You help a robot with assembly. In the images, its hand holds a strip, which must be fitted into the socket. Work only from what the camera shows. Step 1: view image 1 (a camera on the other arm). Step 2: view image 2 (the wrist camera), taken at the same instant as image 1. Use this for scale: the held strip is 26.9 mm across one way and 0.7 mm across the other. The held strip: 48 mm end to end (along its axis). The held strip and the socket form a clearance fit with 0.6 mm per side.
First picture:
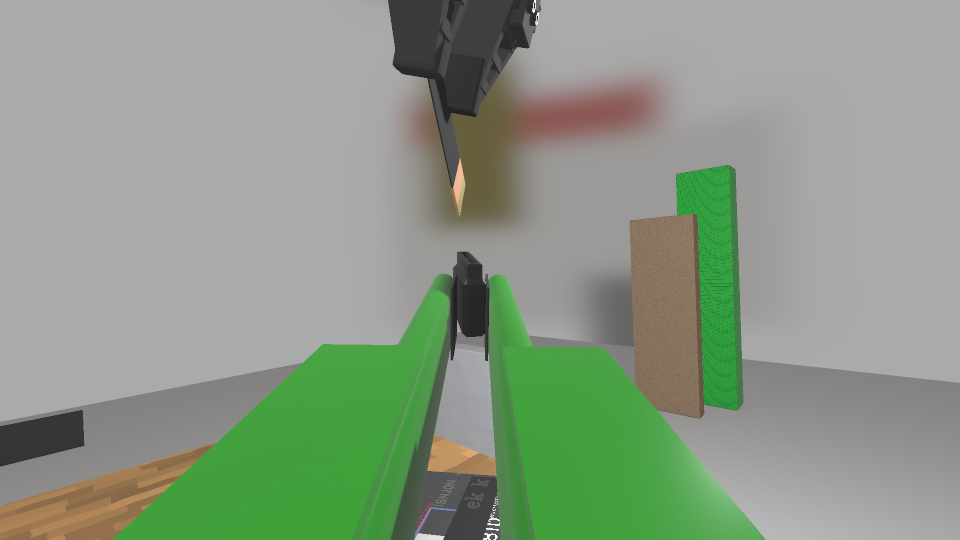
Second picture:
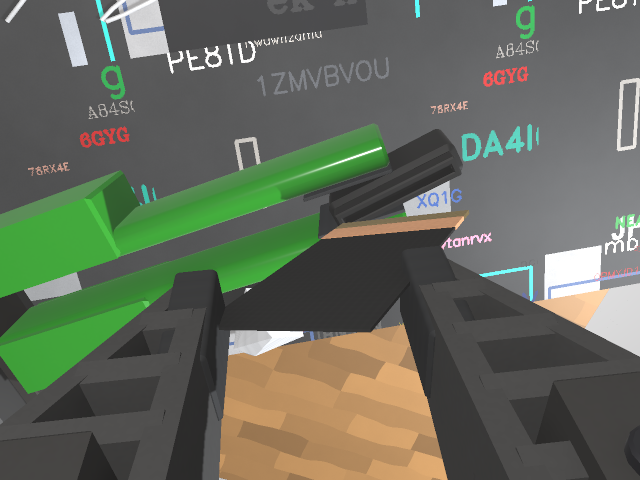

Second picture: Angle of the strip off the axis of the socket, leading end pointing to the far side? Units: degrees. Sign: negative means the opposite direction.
11

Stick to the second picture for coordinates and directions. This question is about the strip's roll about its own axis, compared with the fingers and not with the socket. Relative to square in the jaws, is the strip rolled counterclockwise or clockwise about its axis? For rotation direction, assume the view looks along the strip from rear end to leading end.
Counterclockwise

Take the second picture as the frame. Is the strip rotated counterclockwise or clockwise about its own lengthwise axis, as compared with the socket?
Clockwise

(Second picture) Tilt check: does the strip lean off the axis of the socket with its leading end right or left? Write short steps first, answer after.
Leading end at [401, 218]
30 mm back along its center line: [336, 275]
If it were straight, that would be at [424, 292]
The difference has a component of 79.6 px left
At about 6.6 px/mm, that's 79.6 / 6.6 = 12.1 mm
Its rear end leans asin(12.1 / 30) = 24° that way, so its leading end points right
Answer: Right

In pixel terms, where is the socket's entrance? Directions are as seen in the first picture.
[468, 257]

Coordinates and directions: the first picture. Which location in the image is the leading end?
[461, 199]

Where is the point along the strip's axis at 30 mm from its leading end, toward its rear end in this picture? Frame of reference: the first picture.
[442, 109]

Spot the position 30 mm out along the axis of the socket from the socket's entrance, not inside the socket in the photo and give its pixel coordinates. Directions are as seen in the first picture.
[469, 169]

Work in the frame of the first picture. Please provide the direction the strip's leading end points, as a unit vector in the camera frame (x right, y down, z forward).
[0.17, 0.82, 0.55]

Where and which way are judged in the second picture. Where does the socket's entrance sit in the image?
[397, 196]

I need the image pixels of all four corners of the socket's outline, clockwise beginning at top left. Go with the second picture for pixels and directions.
[342, 219], [450, 165], [454, 172], [346, 225]

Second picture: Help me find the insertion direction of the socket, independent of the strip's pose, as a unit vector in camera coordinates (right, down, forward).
[0.03, -0.42, 0.91]

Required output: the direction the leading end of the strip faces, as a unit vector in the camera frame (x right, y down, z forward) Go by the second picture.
[0.47, -0.34, 0.82]

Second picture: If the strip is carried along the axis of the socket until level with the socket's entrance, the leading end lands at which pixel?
[392, 187]

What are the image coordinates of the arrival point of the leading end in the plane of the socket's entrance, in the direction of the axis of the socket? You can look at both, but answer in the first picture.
[461, 257]

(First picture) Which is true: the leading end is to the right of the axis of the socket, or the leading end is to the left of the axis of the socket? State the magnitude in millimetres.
Left, 2.5 mm

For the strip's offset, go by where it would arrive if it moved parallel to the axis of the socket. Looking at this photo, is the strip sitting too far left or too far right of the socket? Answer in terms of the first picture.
It's sitting too far left.
